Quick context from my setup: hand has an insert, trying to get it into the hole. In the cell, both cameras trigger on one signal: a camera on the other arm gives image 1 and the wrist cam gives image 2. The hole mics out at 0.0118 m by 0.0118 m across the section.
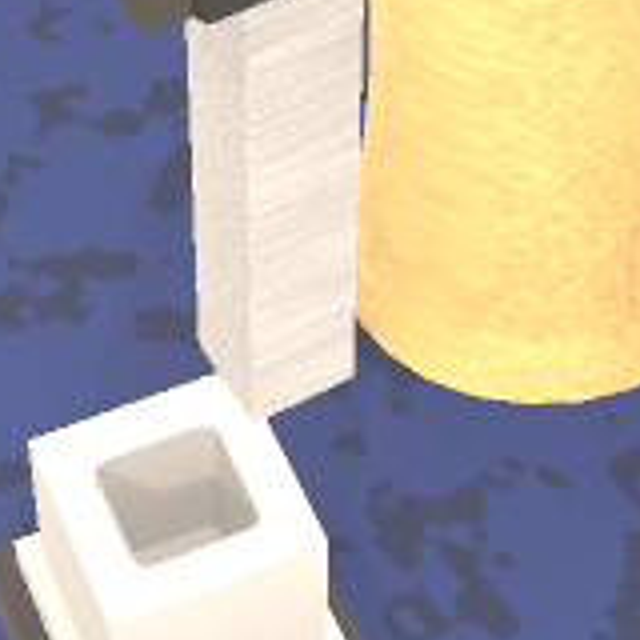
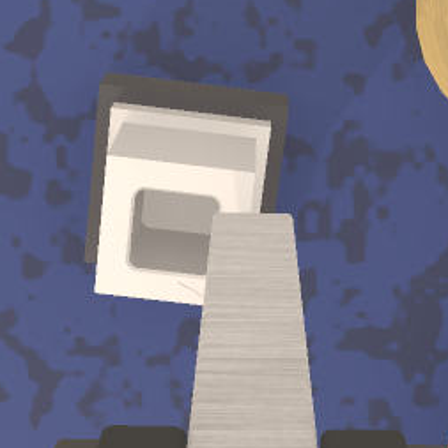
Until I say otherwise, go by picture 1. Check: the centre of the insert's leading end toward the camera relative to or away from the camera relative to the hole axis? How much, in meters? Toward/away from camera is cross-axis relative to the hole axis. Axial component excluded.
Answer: 0.0065 m away
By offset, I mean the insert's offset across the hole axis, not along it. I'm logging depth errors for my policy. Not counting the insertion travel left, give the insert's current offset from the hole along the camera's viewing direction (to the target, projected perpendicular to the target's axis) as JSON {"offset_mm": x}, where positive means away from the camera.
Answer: {"offset_mm": 6.5}
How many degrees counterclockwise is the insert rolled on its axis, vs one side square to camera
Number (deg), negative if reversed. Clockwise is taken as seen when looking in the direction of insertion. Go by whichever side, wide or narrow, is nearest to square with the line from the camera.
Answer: 29
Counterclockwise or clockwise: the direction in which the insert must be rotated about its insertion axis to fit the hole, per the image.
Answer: clockwise
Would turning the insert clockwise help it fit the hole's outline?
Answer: Yes.
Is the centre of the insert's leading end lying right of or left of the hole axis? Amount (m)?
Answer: 0.0091 m right
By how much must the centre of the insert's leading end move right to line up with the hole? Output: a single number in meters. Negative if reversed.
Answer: -0.0091
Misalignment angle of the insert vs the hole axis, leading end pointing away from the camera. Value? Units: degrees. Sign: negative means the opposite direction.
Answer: -1
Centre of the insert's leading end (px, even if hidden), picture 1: (275, 360)
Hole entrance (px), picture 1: (176, 491)
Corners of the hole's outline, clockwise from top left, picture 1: (90, 462), (212, 417), (263, 520), (138, 568)
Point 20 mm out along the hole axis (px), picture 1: (169, 364)
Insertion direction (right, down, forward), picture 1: [-0.04, 0.64, 0.76]
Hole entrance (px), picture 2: (173, 233)
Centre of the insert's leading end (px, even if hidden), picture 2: (252, 249)
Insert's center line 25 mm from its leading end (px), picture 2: (251, 322)
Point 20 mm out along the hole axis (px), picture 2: (161, 286)
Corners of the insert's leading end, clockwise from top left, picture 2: (216, 214), (289, 215), (287, 284), (215, 282)
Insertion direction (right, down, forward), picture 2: [0.00, -0.29, 0.96]
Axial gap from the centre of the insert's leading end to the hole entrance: 0.0105 m
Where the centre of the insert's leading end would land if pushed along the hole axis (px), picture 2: (252, 223)
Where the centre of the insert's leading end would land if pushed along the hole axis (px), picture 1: (276, 425)
